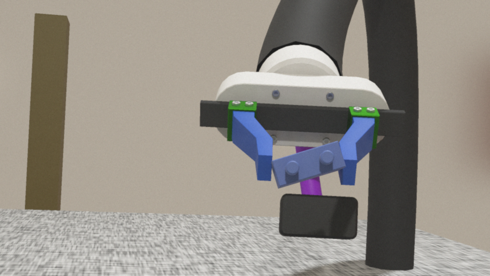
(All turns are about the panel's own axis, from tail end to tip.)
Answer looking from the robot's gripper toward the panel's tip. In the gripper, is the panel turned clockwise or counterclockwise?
Clockwise

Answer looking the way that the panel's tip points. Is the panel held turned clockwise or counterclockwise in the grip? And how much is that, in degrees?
Clockwise, 20°
